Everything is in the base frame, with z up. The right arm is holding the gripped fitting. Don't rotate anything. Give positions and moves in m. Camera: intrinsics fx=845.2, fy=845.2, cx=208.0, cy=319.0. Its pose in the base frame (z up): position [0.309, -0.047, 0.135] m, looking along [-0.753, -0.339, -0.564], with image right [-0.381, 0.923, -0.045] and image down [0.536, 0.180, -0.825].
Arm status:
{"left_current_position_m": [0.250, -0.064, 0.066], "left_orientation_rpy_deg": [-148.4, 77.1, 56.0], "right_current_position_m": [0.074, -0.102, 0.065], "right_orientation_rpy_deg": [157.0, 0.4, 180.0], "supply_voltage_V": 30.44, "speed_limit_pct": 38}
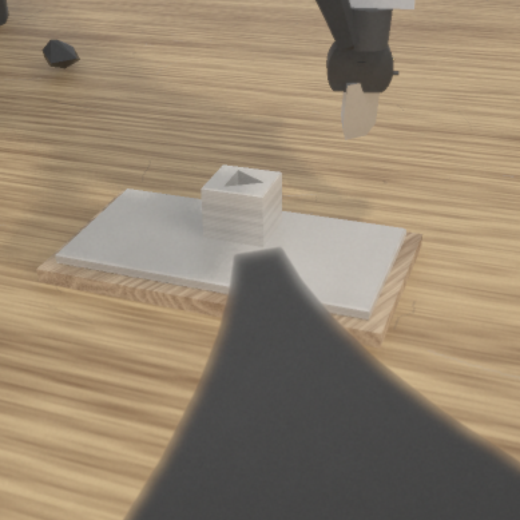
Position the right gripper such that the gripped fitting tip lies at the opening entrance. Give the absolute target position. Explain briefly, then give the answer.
Now at [0.074, -0.102, 0.065]
Move by [0.017, -0.029, -0.011]
x: 0.074 + 0.017 = 0.091
y: -0.102 - 0.029 = -0.131
z: 0.065 - 0.011 = 0.054
So: [0.091, -0.131, 0.054]
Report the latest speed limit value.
38%
